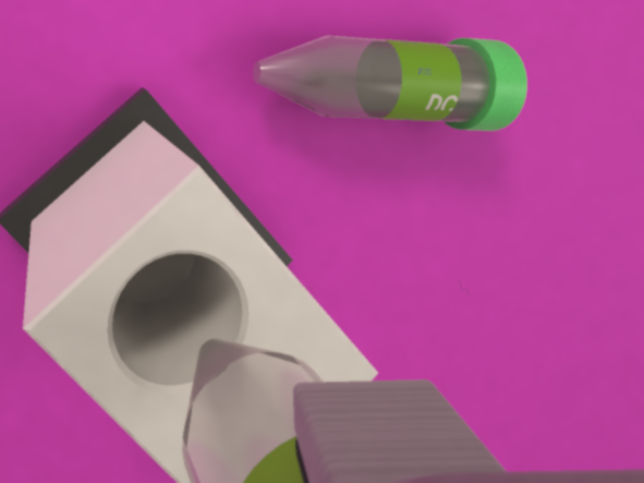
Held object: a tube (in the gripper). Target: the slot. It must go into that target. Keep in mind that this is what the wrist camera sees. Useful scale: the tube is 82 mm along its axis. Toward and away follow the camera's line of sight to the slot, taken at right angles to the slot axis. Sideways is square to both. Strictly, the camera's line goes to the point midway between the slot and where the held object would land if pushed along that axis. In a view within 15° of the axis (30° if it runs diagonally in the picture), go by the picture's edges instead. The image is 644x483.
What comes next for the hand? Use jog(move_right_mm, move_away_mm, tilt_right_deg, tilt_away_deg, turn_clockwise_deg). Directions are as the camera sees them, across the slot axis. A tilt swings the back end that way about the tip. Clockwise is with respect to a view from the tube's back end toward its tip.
jog(-2.8, -9.2, -2, 0, 0)
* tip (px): (213, 354)
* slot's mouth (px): (180, 321)
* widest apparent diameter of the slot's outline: 139 px
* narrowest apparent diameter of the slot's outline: 124 px
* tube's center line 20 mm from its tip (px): (253, 421)
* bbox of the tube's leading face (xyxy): [198, 338, 228, 370]
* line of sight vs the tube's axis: 34 degrees

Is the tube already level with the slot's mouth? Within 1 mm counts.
yes
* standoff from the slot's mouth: 0.0 cm
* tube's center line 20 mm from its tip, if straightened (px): (250, 423)
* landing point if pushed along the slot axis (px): (213, 353)
